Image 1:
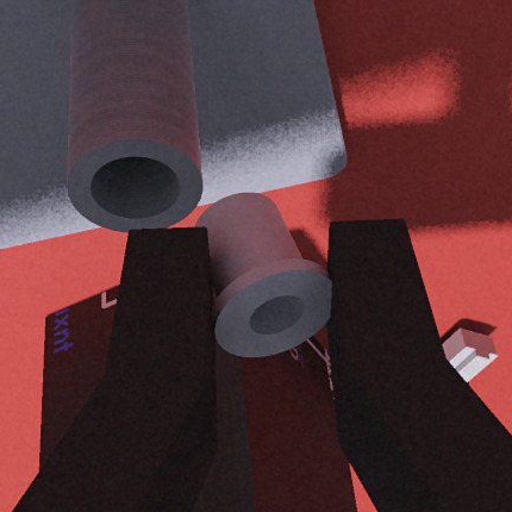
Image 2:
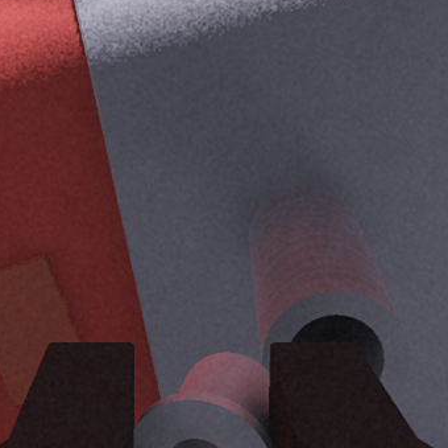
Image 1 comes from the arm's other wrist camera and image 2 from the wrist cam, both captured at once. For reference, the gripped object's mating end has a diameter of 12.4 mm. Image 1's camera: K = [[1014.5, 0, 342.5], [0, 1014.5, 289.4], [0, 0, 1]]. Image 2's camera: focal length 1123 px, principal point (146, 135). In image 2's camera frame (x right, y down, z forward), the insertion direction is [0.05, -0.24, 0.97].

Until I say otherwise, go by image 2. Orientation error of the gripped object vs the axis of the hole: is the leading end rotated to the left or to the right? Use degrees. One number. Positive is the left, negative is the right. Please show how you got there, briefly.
Leading end at (232, 399)
10 mm back along its center line: (213, 439)
If it were straight, that would be at (234, 439)
The difference has a component of 20.3 px to the left
At about 8.69 px/mm, that's 20.3 / 8.69 = 2.3 mm
Its rear end leans asin(2.3 / 10) = 13° that way, so its leading end points to the right
Final answer: -13
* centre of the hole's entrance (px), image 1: (135, 188)
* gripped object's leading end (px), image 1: (236, 225)
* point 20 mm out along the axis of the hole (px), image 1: (139, 297)
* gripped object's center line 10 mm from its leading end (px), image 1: (259, 277)
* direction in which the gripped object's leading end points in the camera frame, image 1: [-0.37, -0.73, 0.58]
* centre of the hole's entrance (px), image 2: (335, 360)
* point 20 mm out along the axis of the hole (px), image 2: (355, 435)
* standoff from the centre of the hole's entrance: 9.6 mm
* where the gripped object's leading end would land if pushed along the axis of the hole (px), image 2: (230, 365)
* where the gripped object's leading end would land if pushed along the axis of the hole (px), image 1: (231, 176)
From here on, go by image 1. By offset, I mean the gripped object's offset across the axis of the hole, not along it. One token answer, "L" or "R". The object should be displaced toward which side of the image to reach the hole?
L
